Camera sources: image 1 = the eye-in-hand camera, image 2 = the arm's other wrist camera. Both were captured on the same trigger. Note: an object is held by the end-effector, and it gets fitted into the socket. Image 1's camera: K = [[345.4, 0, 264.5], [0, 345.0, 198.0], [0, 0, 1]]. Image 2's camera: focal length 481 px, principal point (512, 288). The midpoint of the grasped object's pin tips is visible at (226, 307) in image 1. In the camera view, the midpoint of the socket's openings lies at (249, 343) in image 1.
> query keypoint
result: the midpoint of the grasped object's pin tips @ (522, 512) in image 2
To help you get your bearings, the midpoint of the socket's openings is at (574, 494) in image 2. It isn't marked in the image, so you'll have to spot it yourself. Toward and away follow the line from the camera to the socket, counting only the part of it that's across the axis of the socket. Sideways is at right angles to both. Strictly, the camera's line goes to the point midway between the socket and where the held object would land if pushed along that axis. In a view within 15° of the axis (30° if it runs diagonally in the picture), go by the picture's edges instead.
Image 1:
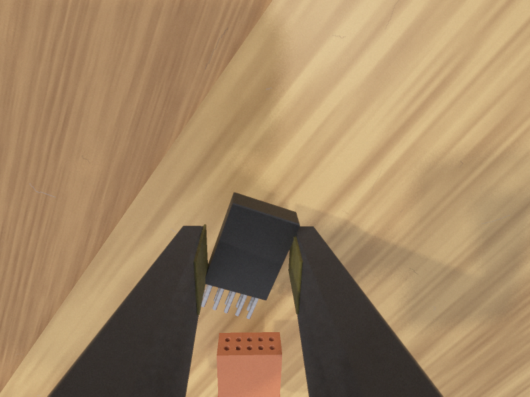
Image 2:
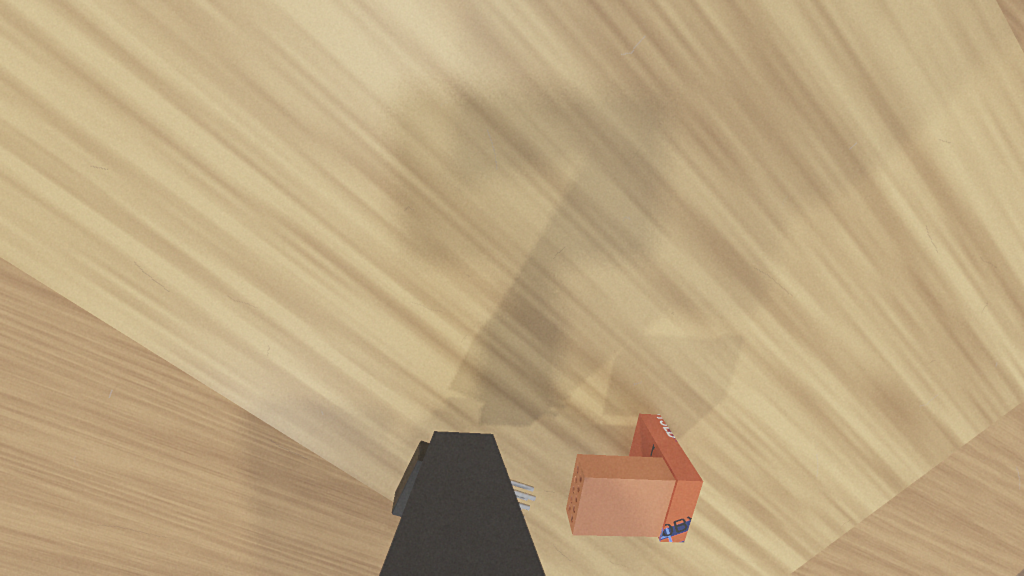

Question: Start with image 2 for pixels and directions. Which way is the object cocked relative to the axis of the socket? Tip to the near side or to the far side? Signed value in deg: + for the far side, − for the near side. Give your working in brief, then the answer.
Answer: If it were straight, the object would be seen about 80° from end-on
It's seen about 67° from end-on
Its tail end leans 80 - 67 = 13° to the near side, so its tip points to the far side
Answer: 13
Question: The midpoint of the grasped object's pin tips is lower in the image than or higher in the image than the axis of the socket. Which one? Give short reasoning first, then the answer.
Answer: Tip at (522, 512), socket at (574, 494)
Gap along the axis ≈ 13.9 mm
Pushed straight in, it lands at (570, 513)
Its miss has a component of 19.3 px toward the bottom of the picture
Scale that way ≈ 3.87 px/mm
Offset = 19.3 / 3.87 = 5.0 mm
Answer: lower
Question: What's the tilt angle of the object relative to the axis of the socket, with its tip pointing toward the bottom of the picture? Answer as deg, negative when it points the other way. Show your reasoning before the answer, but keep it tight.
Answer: Tip at (522, 512)
30 mm back along its center line: (422, 481)
If it were straight, that would be at (414, 509)
The difference has a component of 27.6 px toward the top of the picture
At about 4.04 px/mm, that's 27.6 / 4.04 = 6.8 mm
Its tail end leans asin(6.8 / 30) = 13° that way, so its tip points toward the bottom of the picture
Answer: 13
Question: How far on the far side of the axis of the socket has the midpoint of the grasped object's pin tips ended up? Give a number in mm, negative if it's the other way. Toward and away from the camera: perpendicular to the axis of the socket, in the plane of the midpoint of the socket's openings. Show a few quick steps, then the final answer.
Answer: Image 2: tip at (522, 512), socket at (574, 494)
Image 1: tip at (226, 307), socket at (249, 343)
Let g be the gap along the axis, d the offset away from image 2's camera, and s the offset downward in image 2
s ≈ 5.0 mm
In image 2 it looks 14.7 mm out along the axis: 0.96 g + 0.27 d = 14.7
In image 1 it looks -7.1 mm across the axis (right is positive): -0.69 d - 0.72 s = -7.1
Solving: g = 13.9 mm, d = 5.1 mm
Answer: 5.1
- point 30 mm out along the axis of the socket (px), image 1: (250, 261)
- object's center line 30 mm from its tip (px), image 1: (260, 222)
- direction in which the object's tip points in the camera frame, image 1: [-0.35, 0.87, 0.35]
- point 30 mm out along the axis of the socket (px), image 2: (467, 490)
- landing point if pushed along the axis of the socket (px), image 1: (227, 343)
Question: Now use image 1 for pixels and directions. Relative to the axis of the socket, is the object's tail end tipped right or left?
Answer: right
